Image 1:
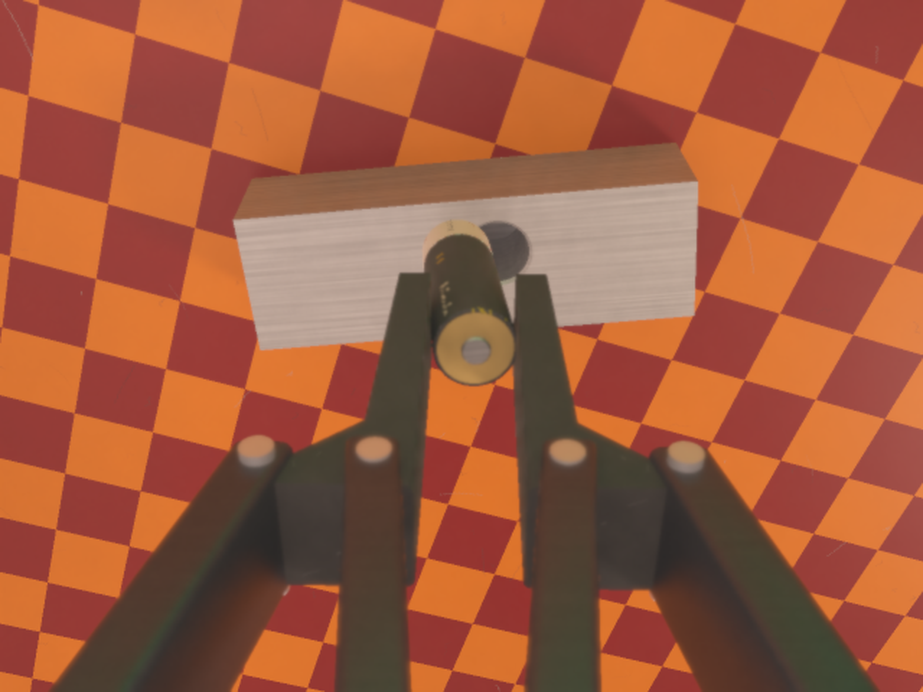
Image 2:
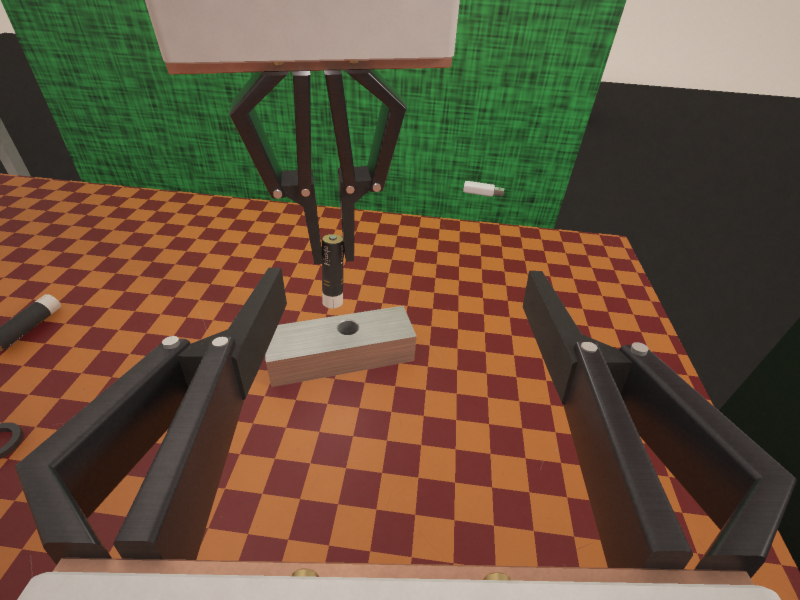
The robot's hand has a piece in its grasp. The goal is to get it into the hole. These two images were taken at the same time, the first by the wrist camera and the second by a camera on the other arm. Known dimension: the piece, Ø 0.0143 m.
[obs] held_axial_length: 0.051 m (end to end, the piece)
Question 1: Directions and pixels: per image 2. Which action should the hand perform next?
Swing the piece's rear end 3 degrees to the left and 6 degrees toward the viewer, pivoting on its tip. Move the piece 9.9 mm to the right and 7.8 mm toward the viewer. Then guide it straight in.
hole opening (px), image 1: (497, 253)
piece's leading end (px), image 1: (456, 251)
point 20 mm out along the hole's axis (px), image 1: (500, 293)
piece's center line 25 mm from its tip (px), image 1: (464, 294)
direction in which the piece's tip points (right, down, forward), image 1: [-0.07, -0.41, 0.91]
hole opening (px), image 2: (348, 327)
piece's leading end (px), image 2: (332, 302)
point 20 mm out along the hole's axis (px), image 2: (347, 306)
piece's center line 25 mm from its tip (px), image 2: (332, 272)
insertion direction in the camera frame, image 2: [-0.05, 0.76, 0.65]
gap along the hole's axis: 17.0 mm
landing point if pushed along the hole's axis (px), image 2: (333, 320)
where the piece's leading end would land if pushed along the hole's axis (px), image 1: (455, 219)
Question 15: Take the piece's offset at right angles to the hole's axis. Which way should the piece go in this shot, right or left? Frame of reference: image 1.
It should go right.
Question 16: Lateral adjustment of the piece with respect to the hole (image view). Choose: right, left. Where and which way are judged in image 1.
Right
